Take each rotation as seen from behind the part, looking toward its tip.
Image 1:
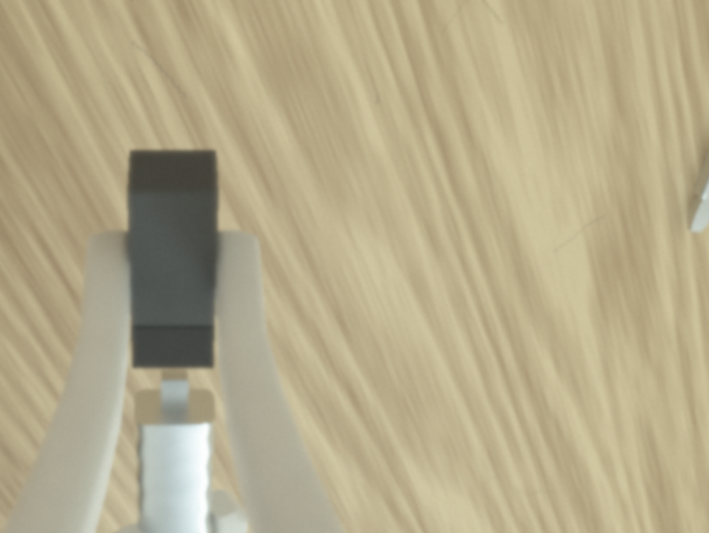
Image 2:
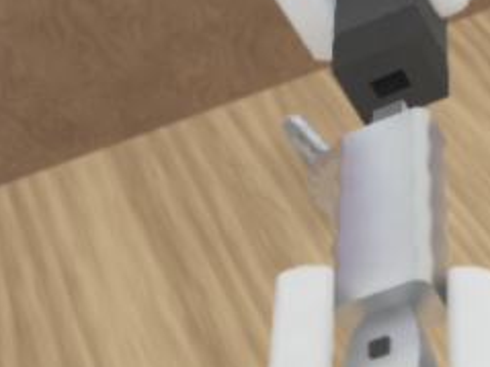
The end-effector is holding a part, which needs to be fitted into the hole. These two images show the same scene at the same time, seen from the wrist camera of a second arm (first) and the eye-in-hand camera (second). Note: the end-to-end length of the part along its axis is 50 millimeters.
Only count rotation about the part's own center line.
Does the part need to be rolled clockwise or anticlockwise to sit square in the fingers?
Clockwise
